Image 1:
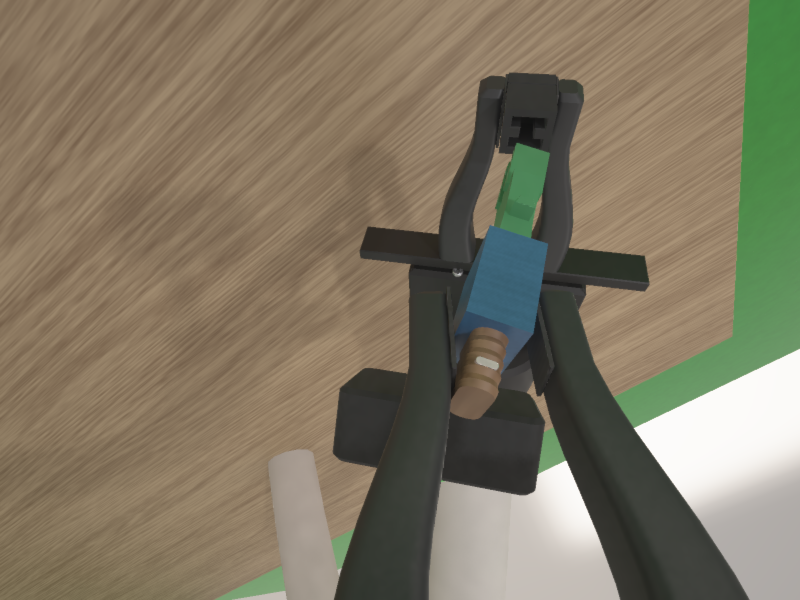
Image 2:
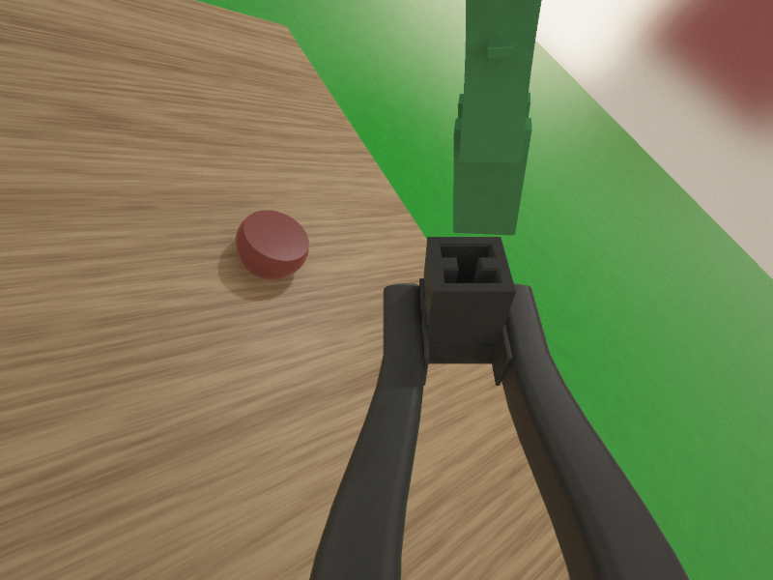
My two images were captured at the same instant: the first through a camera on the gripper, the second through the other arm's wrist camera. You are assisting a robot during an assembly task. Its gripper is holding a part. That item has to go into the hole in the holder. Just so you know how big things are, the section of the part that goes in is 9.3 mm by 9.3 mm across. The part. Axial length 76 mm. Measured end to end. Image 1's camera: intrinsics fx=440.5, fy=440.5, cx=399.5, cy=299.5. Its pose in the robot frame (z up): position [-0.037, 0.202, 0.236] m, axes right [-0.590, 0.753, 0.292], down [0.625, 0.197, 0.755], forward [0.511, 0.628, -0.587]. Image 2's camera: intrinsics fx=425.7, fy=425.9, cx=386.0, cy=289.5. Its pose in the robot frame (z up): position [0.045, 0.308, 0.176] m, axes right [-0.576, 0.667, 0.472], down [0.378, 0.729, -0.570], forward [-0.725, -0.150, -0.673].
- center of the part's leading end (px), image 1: [527, 160]
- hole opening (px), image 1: [526, 133]
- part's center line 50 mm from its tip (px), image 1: [494, 298]
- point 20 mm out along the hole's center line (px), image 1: [525, 173]
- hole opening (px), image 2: [468, 262]
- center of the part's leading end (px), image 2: [484, 215]
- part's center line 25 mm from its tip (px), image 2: [498, 50]
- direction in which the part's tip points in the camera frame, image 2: [0.11, 0.63, 0.76]
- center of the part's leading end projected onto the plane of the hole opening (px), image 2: [473, 267]
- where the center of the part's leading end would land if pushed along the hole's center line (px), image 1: [527, 138]
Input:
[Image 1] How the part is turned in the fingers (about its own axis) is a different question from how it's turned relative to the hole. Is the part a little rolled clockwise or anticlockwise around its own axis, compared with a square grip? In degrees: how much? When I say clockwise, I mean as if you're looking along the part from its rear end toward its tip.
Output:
clockwise, 10°
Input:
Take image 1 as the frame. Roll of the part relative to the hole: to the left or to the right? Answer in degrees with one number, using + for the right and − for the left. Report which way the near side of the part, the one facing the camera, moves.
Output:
11
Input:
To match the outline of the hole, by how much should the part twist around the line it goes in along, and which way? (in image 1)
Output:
Anticlockwise, 11°.
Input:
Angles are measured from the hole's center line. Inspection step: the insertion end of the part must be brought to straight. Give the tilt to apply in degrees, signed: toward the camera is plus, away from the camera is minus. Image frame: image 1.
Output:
-2°
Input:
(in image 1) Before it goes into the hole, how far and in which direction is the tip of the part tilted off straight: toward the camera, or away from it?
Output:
2° toward the camera
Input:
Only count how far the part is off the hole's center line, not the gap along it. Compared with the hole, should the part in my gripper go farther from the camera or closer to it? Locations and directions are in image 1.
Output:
It should go closer to the camera.
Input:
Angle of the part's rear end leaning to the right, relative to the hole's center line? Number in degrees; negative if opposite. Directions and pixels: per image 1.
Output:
-7
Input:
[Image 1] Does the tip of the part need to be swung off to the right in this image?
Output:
No.
